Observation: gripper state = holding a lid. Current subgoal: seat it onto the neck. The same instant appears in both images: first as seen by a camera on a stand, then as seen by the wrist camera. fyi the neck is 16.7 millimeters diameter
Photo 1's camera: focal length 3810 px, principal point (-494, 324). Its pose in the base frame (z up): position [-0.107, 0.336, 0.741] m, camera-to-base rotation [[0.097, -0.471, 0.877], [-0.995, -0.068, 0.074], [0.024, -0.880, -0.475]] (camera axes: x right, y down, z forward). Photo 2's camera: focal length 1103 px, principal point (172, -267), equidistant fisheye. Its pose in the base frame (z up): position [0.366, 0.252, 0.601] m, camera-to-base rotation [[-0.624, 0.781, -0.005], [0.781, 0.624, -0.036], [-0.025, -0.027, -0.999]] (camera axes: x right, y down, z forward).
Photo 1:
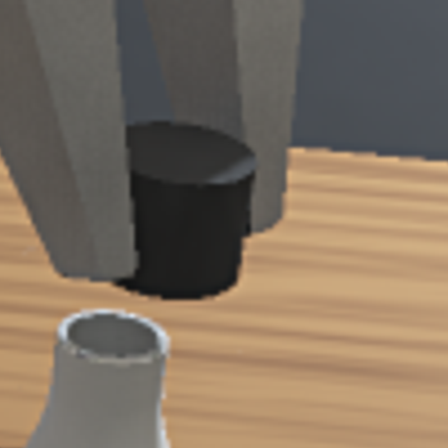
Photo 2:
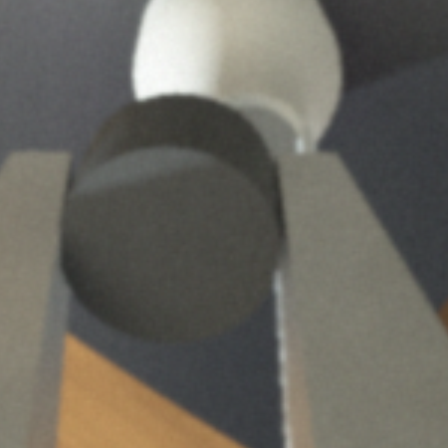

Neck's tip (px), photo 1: (112, 335)
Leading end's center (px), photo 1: (163, 267)
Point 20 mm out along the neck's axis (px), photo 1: (126, 215)
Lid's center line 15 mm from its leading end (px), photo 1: (177, 176)
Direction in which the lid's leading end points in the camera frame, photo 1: [-0.05, 0.89, 0.45]
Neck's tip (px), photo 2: (247, 157)
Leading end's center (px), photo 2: (178, 181)
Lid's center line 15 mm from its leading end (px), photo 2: (170, 233)
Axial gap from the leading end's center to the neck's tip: 9.4 mm
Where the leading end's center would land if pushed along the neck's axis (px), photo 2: (180, 153)
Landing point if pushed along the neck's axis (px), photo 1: (157, 323)
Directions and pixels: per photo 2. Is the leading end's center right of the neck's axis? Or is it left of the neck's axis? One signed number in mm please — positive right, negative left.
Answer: -8.3
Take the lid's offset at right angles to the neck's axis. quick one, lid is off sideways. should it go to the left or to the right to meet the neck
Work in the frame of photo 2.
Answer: to the right
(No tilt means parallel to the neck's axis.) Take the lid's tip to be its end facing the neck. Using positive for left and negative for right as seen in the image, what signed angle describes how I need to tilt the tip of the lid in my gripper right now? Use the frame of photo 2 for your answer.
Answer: 2°
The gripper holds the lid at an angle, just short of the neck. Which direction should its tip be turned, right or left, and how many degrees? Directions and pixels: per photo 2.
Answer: Left, 2 degrees
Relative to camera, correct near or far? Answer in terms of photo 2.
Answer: Far
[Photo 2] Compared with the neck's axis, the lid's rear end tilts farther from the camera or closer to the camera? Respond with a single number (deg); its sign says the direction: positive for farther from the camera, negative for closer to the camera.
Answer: 0
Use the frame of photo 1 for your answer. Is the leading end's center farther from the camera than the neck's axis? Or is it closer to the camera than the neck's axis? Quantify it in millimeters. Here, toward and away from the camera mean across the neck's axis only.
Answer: Farther, 5.4 mm
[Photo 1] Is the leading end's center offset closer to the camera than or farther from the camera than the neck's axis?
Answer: Farther
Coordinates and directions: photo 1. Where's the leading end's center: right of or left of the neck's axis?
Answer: Right
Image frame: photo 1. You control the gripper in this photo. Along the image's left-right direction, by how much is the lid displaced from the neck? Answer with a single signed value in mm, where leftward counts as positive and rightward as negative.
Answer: -6.4 mm
